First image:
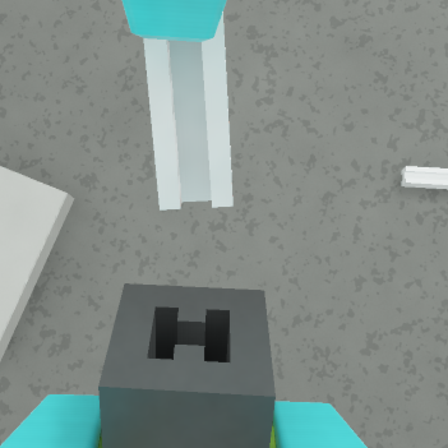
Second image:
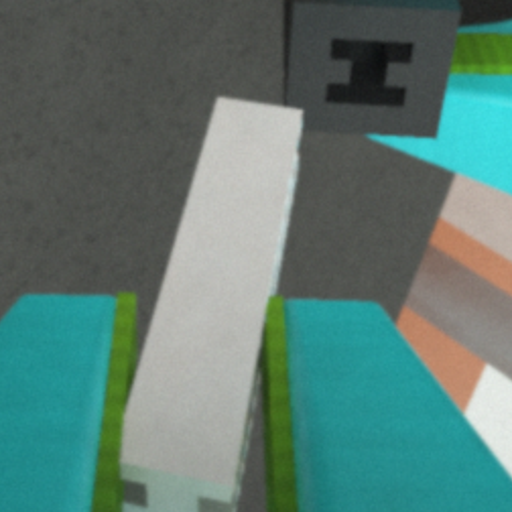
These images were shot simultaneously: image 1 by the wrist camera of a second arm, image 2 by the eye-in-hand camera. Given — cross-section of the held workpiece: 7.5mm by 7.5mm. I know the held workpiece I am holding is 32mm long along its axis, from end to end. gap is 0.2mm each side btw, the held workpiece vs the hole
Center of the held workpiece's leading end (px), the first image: (197, 196)
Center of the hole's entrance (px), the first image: (190, 332)
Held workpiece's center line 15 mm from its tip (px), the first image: (187, 53)
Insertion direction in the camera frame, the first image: [-0.01, 0.89, 0.46]
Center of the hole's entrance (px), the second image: (368, 73)
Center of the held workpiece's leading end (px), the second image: (258, 133)
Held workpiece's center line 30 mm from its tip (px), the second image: (179, 472)
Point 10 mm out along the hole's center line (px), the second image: (377, 141)
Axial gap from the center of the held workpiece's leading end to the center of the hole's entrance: 9.9 mm
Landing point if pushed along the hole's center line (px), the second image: (260, 67)
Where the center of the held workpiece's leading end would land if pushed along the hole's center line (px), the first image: (195, 272)

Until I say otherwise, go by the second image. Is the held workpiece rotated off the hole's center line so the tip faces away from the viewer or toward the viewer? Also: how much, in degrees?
Toward, 5 deg

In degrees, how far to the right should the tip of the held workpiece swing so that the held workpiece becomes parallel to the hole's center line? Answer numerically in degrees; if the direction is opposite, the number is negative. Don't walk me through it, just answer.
-9

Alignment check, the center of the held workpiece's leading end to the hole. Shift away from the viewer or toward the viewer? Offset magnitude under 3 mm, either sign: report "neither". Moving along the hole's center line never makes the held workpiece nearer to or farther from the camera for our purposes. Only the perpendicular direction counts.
neither

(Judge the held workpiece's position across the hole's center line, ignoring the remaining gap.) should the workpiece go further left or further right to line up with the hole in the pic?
further right

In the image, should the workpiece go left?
No

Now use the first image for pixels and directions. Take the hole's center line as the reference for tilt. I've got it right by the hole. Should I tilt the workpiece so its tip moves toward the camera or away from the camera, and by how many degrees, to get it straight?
Tip away from the camera, 8°

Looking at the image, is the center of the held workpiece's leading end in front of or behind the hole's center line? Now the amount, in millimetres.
Behind, 10.5 mm
